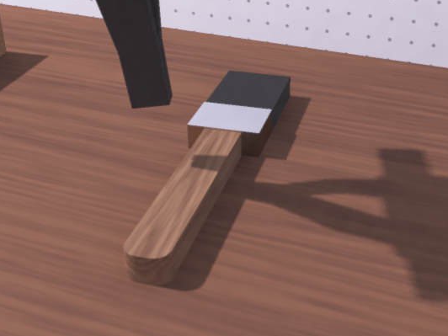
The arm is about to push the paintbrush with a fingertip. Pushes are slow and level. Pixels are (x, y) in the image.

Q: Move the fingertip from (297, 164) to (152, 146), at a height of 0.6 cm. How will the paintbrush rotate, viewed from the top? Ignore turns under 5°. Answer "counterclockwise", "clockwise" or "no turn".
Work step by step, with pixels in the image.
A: In the image, it goes mostly left.
The center of mass is at (221, 143).
The push's line passes below the center of mass.
Pushing left, below the center of mass, turns it clockwise.
Answer: clockwise
